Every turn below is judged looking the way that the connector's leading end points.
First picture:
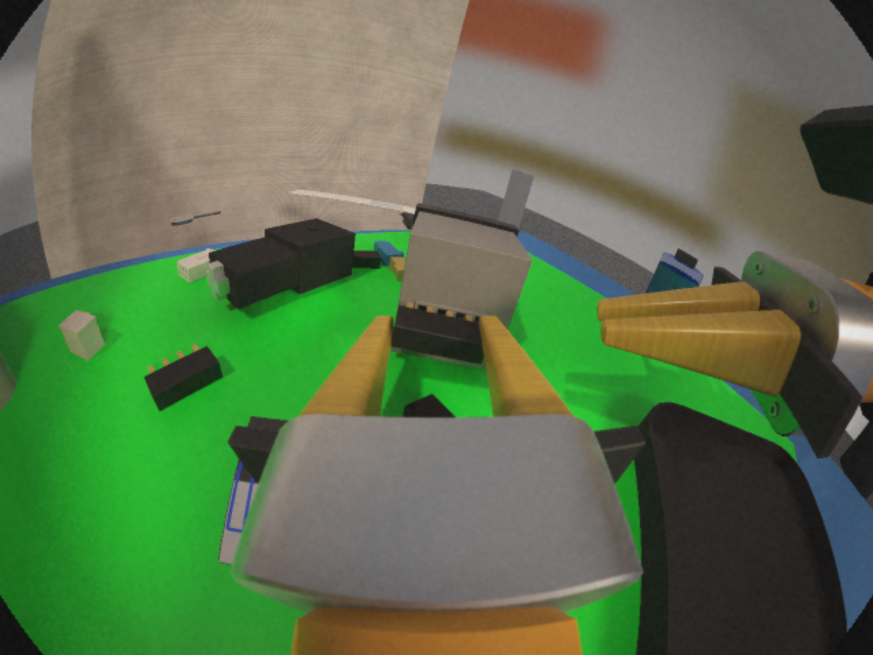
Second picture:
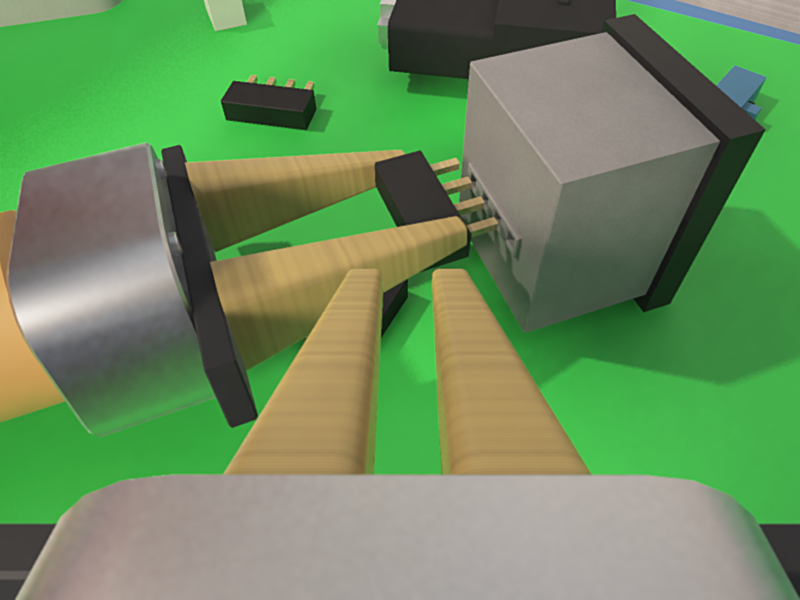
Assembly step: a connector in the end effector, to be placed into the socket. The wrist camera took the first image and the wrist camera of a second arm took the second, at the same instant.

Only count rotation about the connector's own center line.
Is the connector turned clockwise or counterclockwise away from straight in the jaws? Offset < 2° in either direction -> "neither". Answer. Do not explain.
clockwise
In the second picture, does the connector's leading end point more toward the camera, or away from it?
away
